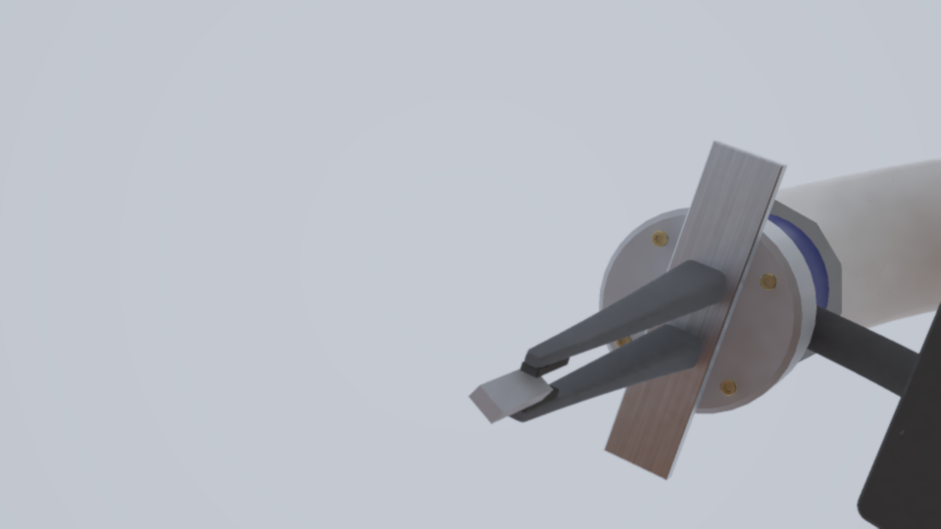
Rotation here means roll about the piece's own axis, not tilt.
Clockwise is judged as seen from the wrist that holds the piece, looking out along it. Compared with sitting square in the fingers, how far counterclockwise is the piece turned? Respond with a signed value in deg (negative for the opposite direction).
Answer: +25.7

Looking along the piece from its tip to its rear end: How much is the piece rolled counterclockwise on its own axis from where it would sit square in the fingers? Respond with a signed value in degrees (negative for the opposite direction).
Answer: -25.7
